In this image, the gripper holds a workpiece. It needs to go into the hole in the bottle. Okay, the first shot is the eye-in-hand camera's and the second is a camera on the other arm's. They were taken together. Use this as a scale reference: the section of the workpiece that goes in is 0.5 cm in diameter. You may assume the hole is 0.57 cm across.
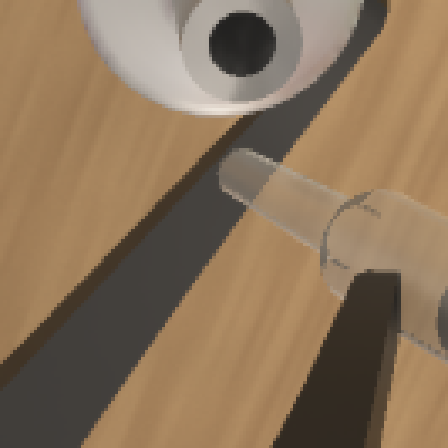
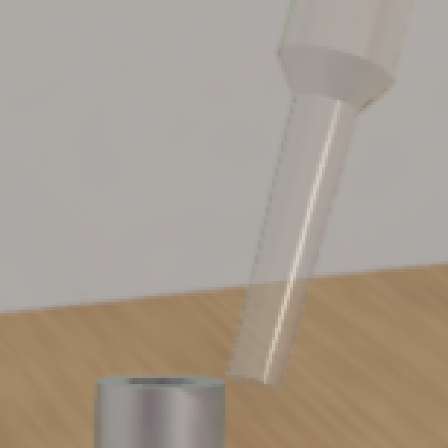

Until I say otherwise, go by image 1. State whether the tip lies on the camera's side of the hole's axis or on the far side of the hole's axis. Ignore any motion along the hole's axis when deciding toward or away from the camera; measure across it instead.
far side
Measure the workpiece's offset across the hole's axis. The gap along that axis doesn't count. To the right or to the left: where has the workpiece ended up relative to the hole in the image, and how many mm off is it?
To the left, 3 mm
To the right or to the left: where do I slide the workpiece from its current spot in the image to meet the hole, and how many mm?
To the right, 3 mm
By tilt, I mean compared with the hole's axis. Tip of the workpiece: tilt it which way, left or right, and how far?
20° to the right
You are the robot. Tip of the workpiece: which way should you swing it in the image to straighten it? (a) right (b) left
a
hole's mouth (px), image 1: [242, 44]
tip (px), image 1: [240, 172]
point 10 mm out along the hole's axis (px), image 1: [250, 74]
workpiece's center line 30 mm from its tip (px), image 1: [406, 265]
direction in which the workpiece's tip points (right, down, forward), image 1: [-0.56, -0.12, 0.82]
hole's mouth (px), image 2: [160, 380]
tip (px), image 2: [253, 382]
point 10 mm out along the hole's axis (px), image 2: [161, 251]
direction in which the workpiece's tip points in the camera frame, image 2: [-0.25, 0.95, -0.17]
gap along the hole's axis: 1 mm
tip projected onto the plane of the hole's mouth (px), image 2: [253, 394]
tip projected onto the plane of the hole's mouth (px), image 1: [239, 169]
